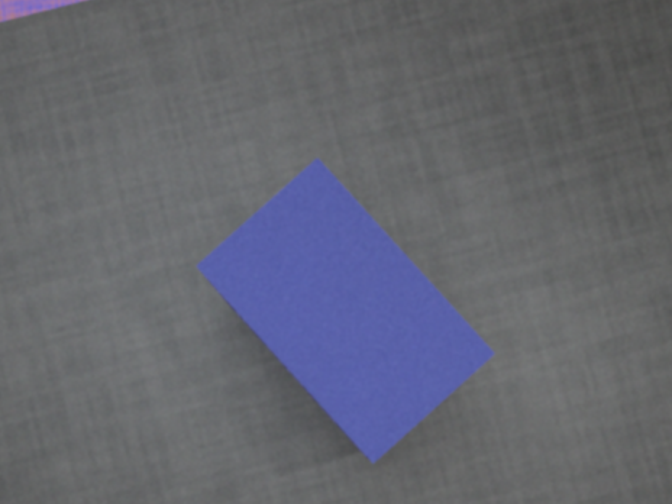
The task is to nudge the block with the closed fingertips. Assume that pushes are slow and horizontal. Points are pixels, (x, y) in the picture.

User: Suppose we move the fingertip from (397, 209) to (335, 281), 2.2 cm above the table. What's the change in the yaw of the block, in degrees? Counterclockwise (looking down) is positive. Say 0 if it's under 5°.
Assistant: 23
